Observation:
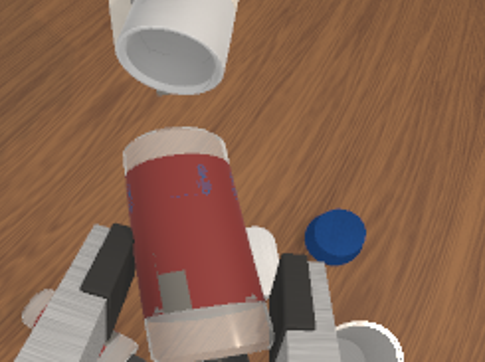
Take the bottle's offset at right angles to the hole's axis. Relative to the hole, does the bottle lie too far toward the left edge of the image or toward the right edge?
It lies too far toward the right edge.
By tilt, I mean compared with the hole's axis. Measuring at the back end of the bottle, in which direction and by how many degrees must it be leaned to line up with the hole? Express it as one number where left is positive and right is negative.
+20°
